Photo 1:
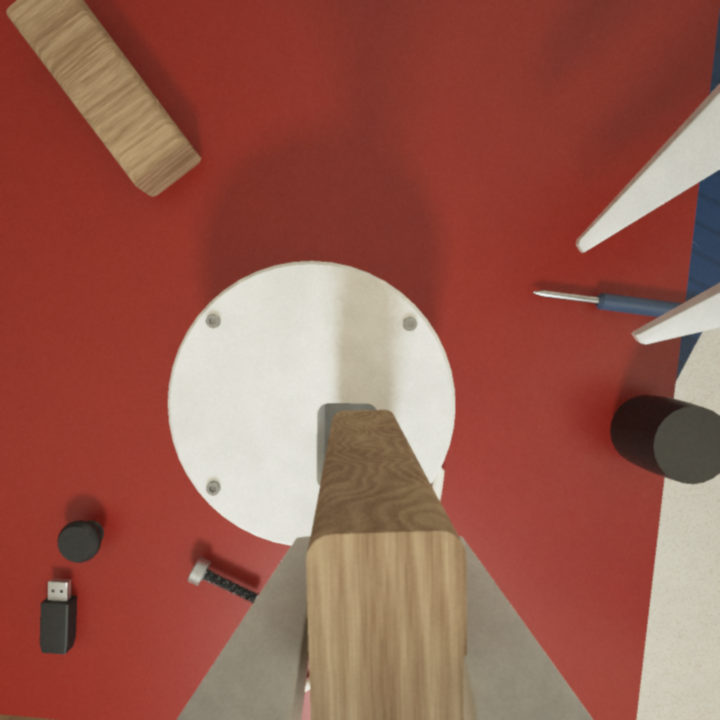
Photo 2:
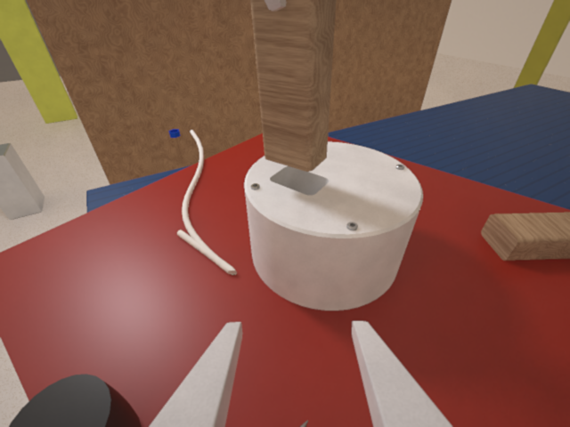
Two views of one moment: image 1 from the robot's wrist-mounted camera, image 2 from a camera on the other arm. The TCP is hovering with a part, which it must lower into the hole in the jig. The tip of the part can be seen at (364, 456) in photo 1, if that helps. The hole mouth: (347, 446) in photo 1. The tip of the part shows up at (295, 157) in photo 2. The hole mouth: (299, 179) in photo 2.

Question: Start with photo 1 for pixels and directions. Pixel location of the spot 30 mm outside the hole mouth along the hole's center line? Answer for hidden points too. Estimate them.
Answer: (344, 464)
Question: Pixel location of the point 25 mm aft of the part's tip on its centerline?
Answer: (366, 474)
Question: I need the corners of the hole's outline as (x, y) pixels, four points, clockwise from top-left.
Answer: (317, 402), (378, 403), (377, 490), (316, 489)
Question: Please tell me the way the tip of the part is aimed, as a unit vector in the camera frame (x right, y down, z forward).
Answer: [-0.02, -0.06, 1.00]
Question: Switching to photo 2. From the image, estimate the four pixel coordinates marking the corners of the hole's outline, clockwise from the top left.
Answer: (266, 179), (288, 164), (331, 179), (312, 197)
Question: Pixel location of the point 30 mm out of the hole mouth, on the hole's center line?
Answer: (300, 143)
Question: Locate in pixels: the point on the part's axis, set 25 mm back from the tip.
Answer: (295, 122)
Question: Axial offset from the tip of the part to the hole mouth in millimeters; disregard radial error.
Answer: 22.9 mm
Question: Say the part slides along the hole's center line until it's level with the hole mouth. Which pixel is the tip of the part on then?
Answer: (295, 184)
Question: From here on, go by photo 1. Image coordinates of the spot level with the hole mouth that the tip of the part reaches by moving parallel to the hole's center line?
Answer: (364, 443)
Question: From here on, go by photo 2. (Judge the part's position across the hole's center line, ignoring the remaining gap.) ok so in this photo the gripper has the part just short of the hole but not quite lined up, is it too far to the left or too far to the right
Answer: too far to the left
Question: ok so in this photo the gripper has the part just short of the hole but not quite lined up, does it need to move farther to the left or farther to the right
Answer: farther to the right
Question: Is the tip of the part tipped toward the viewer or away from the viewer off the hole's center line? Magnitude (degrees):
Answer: 1° away
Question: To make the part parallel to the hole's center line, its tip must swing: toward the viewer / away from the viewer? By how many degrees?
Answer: 1° toward
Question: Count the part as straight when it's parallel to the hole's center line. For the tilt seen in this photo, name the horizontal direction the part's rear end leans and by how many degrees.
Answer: Left, 2°
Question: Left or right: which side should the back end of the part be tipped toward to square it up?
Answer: Right
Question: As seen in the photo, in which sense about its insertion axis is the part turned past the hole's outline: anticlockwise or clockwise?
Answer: anticlockwise
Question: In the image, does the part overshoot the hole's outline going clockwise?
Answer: No.
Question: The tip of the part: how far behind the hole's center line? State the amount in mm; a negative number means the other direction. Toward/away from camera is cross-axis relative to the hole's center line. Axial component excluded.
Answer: -7.5
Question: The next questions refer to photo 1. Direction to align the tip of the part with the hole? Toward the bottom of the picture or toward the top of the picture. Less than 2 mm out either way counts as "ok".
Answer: ok
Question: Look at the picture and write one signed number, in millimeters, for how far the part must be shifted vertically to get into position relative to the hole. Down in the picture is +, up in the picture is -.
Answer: +1.5 mm
